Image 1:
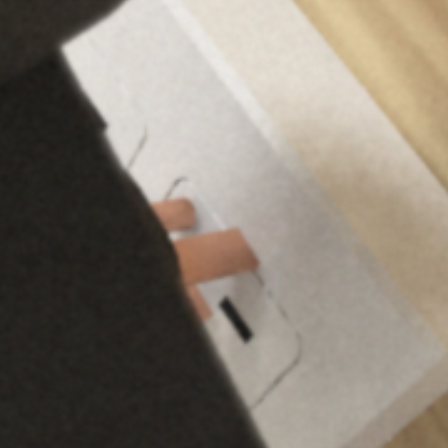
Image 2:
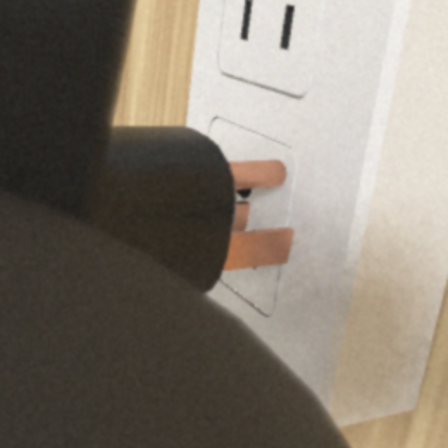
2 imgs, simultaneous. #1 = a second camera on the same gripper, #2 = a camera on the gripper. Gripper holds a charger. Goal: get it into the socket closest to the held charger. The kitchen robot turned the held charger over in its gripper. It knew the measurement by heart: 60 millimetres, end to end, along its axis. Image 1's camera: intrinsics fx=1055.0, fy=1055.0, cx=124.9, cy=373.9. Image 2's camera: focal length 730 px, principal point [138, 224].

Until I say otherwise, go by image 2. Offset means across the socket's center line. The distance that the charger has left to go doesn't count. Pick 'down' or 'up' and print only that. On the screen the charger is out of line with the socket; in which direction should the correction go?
down

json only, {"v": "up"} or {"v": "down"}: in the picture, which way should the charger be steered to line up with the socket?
{"v": "down"}

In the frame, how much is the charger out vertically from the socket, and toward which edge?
1.1 mm, toward the top edge

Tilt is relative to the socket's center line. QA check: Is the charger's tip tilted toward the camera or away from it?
The tip is tilted 3.4° away from the camera.

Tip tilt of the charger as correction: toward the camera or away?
As correction, the tip should be tilted 3.4° toward the camera.

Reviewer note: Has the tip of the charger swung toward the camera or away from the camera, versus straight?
The tip has swung 3.4° away from the camera.

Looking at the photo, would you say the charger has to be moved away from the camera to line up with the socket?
Yes

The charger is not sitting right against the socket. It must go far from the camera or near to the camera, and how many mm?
Far from the camera, by 12.1 mm.

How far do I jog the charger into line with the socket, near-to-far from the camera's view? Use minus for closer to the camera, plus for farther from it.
+12.1 mm

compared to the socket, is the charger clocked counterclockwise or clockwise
clockwise

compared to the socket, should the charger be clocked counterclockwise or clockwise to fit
counterclockwise
